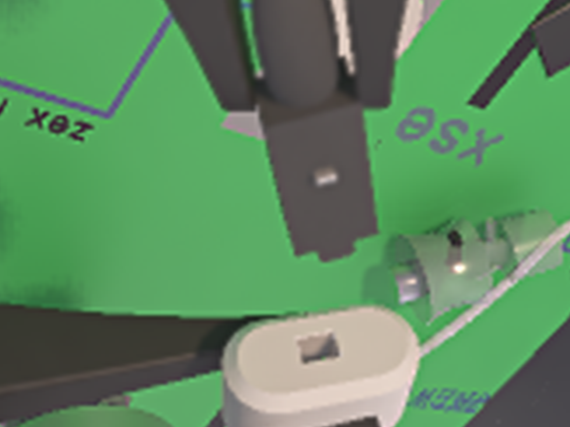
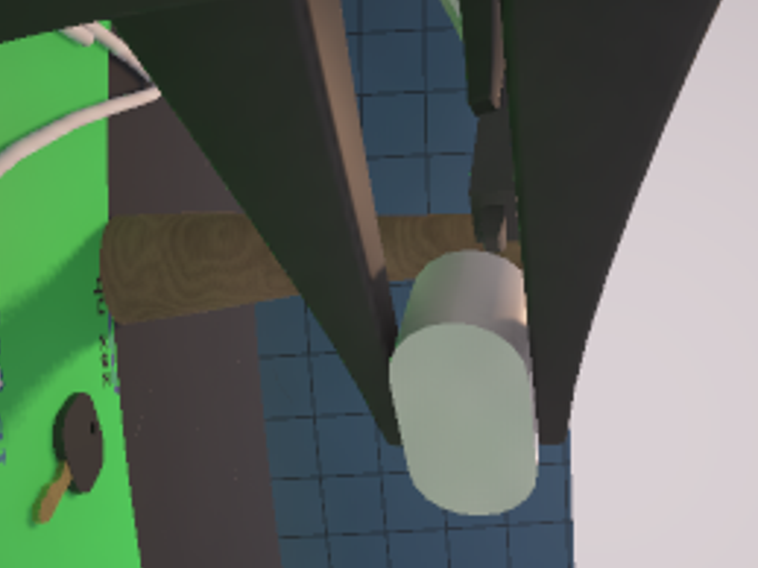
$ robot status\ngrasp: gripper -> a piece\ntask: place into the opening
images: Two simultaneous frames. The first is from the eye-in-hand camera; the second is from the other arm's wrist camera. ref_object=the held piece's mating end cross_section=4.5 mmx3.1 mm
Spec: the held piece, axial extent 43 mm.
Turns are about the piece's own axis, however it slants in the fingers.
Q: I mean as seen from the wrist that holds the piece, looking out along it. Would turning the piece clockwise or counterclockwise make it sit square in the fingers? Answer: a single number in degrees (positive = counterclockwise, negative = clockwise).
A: -18
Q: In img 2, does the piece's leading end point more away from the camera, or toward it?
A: Toward
